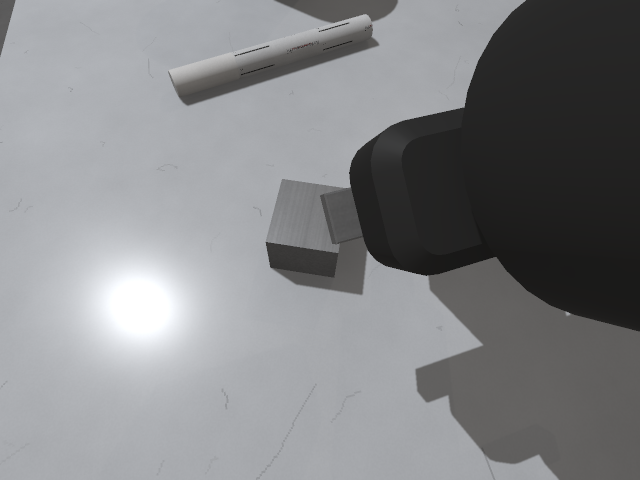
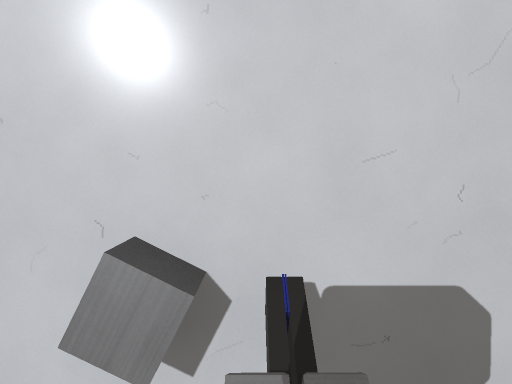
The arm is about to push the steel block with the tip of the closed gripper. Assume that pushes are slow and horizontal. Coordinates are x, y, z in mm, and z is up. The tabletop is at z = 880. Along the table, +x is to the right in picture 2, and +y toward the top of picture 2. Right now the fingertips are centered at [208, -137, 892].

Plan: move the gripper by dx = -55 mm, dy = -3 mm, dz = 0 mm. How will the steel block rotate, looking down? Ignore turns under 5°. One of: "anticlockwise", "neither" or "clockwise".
anticlockwise

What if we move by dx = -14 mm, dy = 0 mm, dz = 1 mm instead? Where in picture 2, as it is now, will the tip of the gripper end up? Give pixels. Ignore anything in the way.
[243, 292]

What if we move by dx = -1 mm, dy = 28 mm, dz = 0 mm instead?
[280, 211]
